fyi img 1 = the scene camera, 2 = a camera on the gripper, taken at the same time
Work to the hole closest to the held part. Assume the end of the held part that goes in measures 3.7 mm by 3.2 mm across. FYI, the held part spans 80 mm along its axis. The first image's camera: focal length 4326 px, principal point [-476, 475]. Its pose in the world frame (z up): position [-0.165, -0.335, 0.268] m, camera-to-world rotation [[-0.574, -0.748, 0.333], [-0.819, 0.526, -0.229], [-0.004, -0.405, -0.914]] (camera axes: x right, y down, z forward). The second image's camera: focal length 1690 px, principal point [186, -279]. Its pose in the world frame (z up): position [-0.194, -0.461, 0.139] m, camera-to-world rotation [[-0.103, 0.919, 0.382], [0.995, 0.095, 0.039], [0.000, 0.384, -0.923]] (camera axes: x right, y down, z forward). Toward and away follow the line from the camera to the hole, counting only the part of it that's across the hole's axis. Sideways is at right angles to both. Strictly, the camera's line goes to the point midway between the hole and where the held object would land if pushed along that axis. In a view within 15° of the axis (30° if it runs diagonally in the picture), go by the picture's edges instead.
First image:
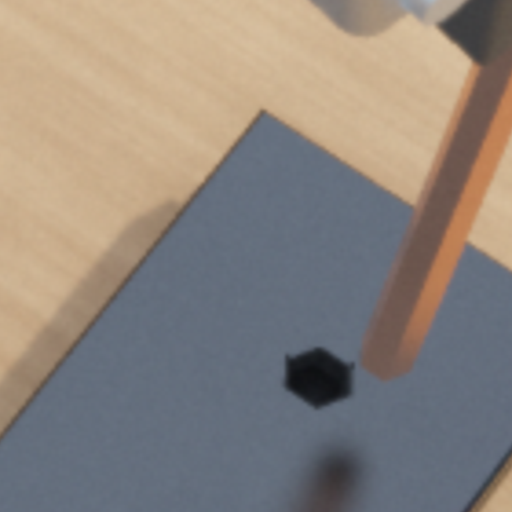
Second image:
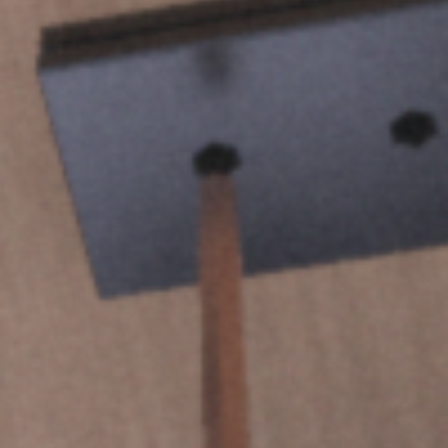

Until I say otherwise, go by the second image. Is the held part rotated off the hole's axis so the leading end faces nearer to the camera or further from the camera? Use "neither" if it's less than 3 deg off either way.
neither
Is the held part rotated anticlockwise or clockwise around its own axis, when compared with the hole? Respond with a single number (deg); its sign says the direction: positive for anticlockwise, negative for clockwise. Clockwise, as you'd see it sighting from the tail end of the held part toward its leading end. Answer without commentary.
0
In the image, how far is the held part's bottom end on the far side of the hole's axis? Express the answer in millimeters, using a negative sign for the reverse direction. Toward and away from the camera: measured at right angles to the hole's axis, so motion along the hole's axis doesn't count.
-4
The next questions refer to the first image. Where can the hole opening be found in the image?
[319, 374]
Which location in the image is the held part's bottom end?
[385, 357]
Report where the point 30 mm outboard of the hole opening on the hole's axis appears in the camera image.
[400, 161]
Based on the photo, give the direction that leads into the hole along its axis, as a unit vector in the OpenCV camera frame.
[0.00, 0.40, 0.91]
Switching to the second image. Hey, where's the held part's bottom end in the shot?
[218, 187]
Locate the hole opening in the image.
[217, 163]
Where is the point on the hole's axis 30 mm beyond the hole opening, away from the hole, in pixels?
[223, 402]
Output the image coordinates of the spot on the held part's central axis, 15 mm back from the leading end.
[222, 305]
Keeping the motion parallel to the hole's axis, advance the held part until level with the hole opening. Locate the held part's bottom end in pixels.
[216, 129]
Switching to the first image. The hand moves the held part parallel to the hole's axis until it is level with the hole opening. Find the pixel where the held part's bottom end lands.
[362, 413]
